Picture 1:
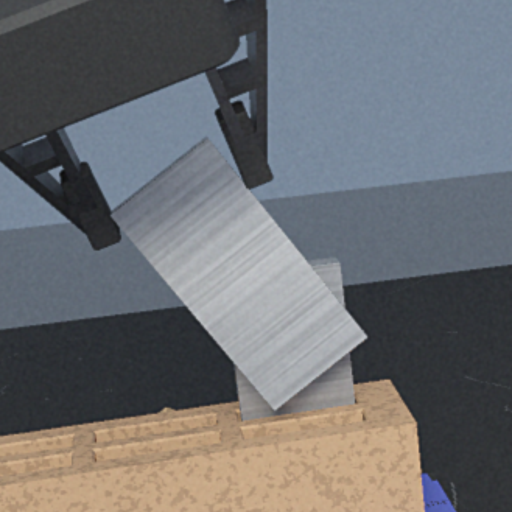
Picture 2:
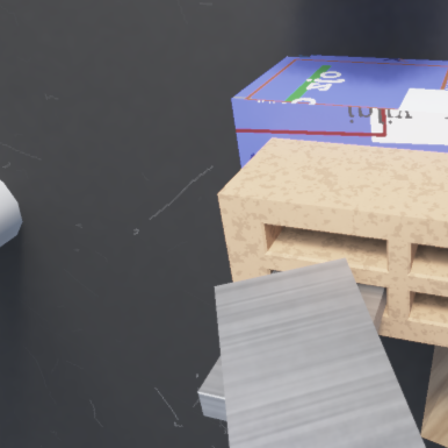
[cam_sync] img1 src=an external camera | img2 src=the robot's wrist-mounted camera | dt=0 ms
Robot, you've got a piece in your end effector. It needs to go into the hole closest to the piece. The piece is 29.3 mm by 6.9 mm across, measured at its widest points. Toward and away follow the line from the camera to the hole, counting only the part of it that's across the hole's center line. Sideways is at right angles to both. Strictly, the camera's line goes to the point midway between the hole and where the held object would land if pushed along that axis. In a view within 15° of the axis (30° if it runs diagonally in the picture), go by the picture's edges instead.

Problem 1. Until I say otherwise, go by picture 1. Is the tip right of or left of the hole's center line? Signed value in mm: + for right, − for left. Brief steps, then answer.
Tip at (319, 371), hole at (304, 423)
Gap along the axis ≈ 12.5 mm
Pushed straight in, it lands at (325, 418)
Its miss has a component of 21.6 px right
Scale that way ≈ 3.98 px/mm
Offset = 21.6 / 3.98 = 5.4 mm
Answer: 5.4
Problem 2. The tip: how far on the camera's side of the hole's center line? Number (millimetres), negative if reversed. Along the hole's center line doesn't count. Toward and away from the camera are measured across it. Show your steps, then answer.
Picture 1: tip at (319, 371), hole at (304, 423)
Picture 2: tip at (283, 282), hole at (323, 247)
Let g be the gap along the axis, d the offset away from picture 1's camera, and s the offset to the right in picture 1
s ≈ 5.4 mm
In picture 1 it looks 12.5 mm out along the axis: 0.94 g + 0.33 d = 12.5
In picture 2 it looks 11.1 mm out along the axis: 0.65 g + 0.71 d + 0.26 s = 11.1
Solving: g = 12.5 mm, d = 2.2 mm
Answer: -2.2
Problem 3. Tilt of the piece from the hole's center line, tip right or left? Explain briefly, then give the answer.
Tip at (319, 371)
50 mm back along its center line: (191, 215)
If it were straight, that would be at (297, 173)
The difference has a component of 110.2 px left
At about 4.19 px/mm, that's 110.2 / 4.19 = 26.3 mm
Its rear end leans asin(26.3 / 50) = 32° that way, so its tip points right
Answer: Right
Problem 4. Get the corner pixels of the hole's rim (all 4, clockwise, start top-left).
(241, 427), (361, 409), (367, 419), (244, 438)
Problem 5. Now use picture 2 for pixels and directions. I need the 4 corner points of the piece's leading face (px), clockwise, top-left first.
(214, 285), (345, 257), (346, 279), (219, 308)
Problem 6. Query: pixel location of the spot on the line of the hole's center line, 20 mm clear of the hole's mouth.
(294, 303)
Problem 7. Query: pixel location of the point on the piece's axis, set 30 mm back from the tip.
(312, 396)
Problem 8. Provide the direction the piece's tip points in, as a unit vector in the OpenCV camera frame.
[-0.28, -0.50, 0.82]
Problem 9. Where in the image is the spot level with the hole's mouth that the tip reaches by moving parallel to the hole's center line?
(302, 249)
